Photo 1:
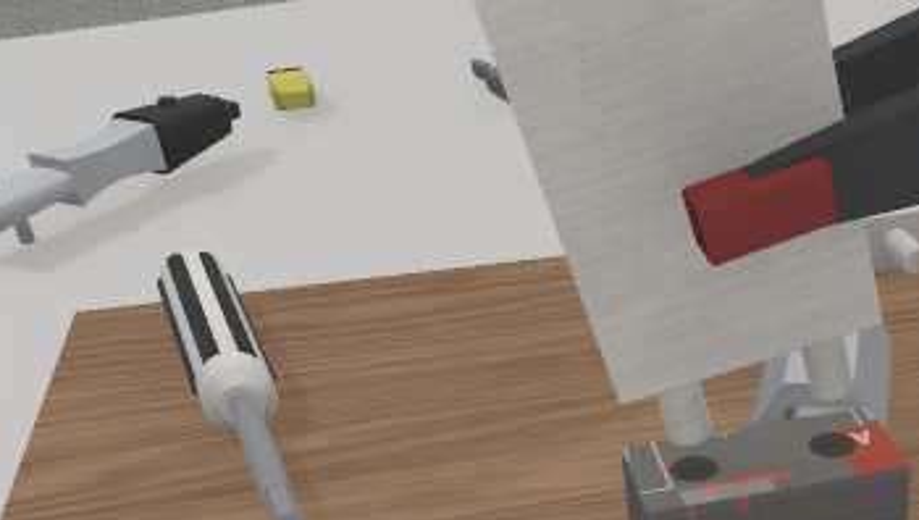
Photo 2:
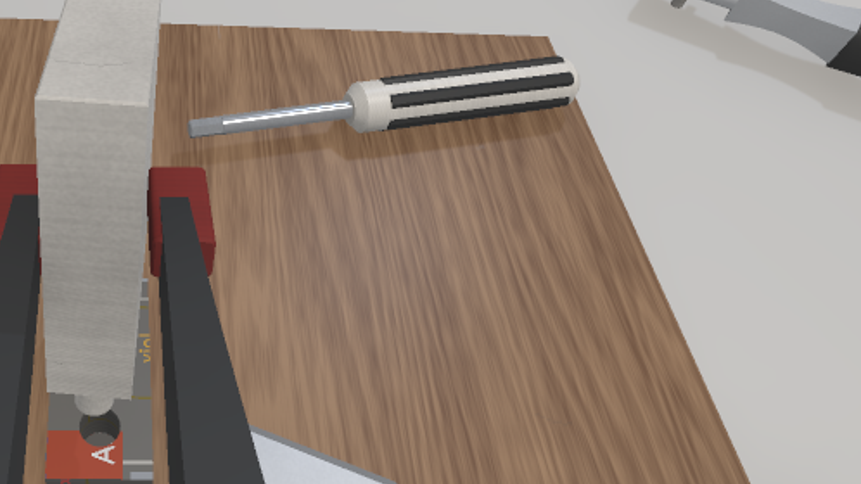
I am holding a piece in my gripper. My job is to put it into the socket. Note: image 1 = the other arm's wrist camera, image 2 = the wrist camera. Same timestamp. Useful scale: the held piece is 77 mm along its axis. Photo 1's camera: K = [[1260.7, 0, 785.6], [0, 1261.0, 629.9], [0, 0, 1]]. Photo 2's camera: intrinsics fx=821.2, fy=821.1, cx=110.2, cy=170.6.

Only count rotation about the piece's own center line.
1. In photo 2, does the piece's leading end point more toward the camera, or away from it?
away

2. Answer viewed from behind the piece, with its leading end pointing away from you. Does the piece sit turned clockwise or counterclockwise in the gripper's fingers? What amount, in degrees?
clockwise, 5 degrees

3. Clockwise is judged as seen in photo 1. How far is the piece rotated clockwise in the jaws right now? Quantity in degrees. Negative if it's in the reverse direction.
5
